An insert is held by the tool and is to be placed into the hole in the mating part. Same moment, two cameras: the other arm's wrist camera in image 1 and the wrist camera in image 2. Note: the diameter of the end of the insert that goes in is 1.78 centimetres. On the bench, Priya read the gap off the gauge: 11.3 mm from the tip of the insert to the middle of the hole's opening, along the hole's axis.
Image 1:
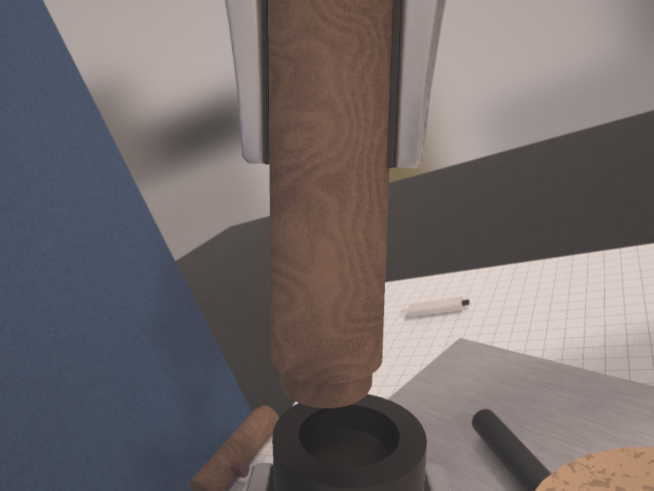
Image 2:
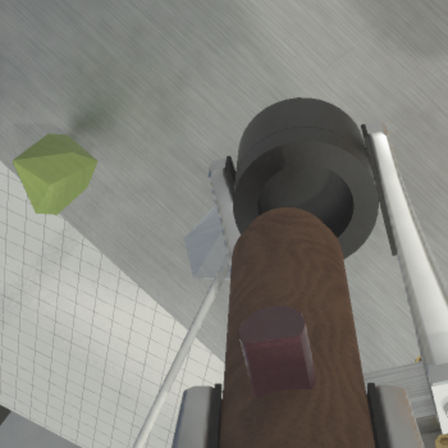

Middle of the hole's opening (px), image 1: (349, 432)
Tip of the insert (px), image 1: (326, 384)
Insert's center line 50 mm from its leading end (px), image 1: (330, 118)
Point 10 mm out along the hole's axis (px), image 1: (349, 387)
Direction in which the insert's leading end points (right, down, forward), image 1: [-0.01, 0.98, 0.22]
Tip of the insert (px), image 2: (286, 245)
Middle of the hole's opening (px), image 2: (305, 207)
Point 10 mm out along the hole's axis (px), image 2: (307, 233)
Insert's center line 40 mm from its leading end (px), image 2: (293, 393)
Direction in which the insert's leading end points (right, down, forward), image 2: [0.00, -0.32, 0.95]
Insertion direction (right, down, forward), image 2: [0.01, -0.33, 0.94]
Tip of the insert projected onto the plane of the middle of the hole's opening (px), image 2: (285, 215)
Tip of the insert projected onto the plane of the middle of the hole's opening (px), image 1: (326, 435)
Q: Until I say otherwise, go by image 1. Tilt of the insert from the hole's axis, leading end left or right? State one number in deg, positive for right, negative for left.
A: -1
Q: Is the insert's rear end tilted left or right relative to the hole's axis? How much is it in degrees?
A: Right, 1 degree
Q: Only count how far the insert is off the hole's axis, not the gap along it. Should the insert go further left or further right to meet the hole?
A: right
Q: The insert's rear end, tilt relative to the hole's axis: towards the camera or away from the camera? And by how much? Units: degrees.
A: Away, 1 degree
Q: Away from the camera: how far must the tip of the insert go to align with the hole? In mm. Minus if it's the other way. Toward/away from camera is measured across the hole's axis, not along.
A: 1
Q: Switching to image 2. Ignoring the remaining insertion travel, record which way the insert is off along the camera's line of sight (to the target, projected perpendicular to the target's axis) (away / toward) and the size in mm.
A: Away, 2 mm
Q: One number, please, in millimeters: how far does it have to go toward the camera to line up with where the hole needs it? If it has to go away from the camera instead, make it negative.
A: +2 mm
